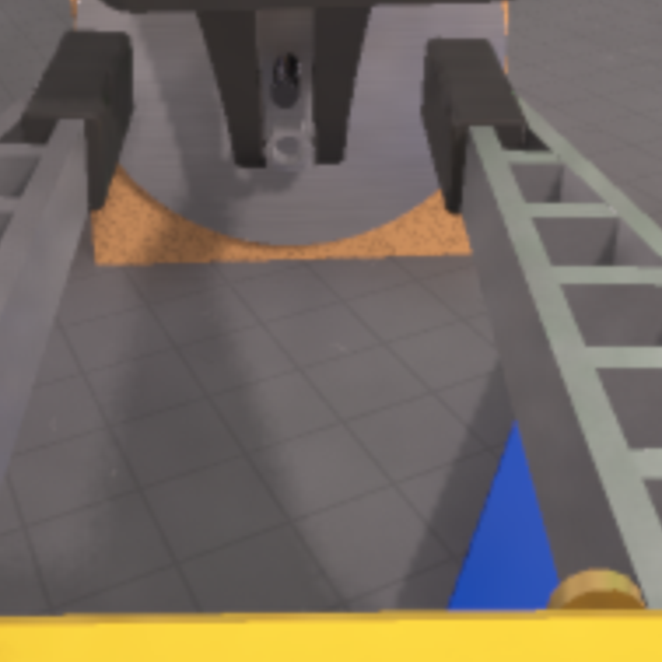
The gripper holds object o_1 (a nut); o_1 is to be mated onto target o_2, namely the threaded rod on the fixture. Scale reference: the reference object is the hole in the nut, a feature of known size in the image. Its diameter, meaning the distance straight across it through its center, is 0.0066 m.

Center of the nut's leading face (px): [289, 141]
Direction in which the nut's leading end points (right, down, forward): [-0.01, -0.30, 0.96]
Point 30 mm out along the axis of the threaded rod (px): [281, 150]
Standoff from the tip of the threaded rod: 0 mm
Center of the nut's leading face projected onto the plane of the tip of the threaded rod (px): [289, 141]
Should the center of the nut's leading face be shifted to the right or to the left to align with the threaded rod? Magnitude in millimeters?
Left, 2 mm
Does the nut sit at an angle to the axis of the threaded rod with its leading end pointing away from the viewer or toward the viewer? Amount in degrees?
Can't tell exactly from this view: somewhere between 19° toward and 18° away. A closer look or another angle would help.
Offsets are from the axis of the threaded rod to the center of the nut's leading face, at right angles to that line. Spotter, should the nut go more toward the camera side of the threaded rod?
Yes
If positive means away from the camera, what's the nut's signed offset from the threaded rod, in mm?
+10 mm
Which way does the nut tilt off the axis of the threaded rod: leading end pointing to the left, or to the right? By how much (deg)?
Unclear from this view: somewhere between 20° left and 14° right. I'd look again from closer, or from another side.
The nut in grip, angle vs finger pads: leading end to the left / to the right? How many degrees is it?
Hard to tell from this view: probably between 29° left and 6° right. A closer look or another angle would help.
